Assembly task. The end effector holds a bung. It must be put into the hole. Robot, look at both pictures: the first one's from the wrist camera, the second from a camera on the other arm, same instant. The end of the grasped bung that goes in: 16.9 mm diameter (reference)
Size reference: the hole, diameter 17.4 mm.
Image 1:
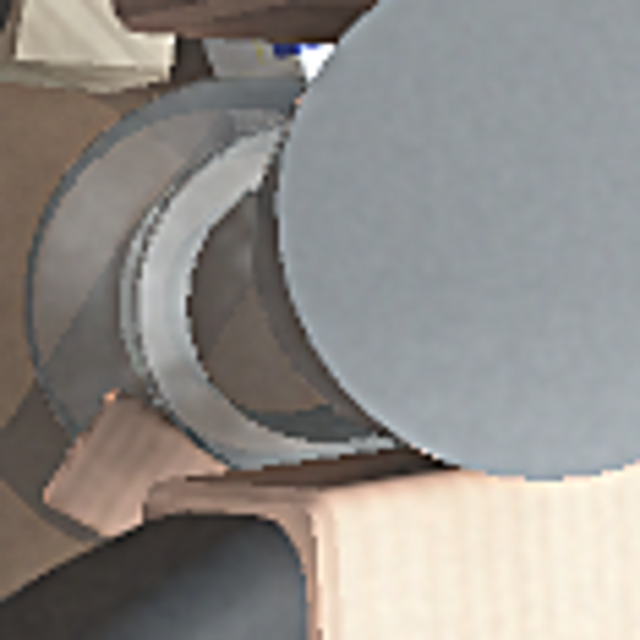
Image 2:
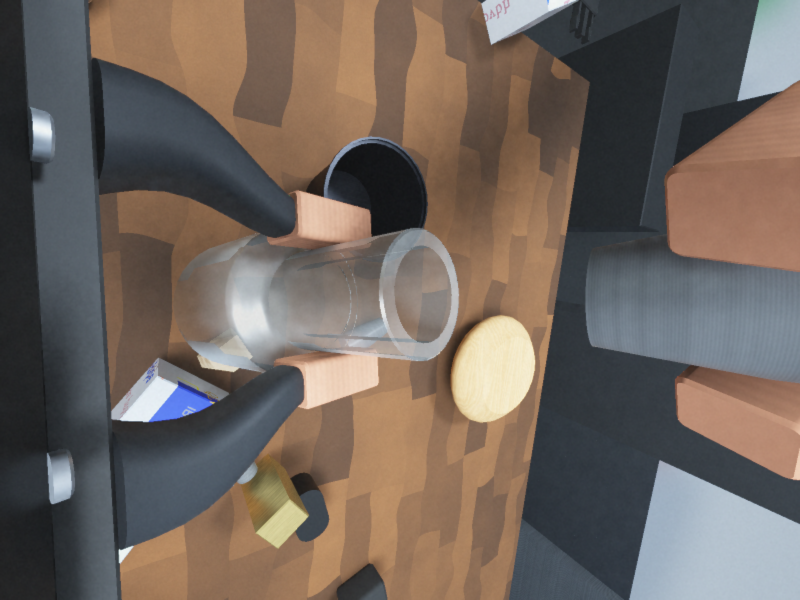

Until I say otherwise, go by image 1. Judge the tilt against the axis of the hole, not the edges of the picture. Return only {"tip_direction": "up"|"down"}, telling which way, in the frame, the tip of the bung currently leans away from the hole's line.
{"tip_direction": "down"}
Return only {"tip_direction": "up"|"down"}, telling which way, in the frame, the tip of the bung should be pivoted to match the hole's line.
{"tip_direction": "up"}
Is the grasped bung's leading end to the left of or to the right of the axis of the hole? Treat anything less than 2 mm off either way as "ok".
ok
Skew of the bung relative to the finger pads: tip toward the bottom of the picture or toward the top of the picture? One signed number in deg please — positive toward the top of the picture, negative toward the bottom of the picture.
-3
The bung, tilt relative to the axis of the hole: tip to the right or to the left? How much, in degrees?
0 deg
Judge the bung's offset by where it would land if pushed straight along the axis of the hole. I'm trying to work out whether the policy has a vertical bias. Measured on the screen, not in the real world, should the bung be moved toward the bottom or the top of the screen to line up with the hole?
Bottom
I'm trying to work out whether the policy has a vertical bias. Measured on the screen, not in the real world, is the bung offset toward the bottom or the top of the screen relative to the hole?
Top
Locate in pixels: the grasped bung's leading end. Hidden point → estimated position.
(400,270)
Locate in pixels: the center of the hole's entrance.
(333,304)
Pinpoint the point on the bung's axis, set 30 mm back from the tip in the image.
(539,220)
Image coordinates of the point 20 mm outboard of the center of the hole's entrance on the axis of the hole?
(382,307)
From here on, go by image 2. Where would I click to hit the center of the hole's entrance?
(426,294)
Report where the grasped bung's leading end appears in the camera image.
(594,297)
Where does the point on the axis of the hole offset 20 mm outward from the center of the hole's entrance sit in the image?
(541,288)
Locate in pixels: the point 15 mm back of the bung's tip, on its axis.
(757,296)
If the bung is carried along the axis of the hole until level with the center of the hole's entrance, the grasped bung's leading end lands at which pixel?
(429,302)
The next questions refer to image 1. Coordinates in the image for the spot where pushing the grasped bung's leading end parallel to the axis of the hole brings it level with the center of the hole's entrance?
(332,275)
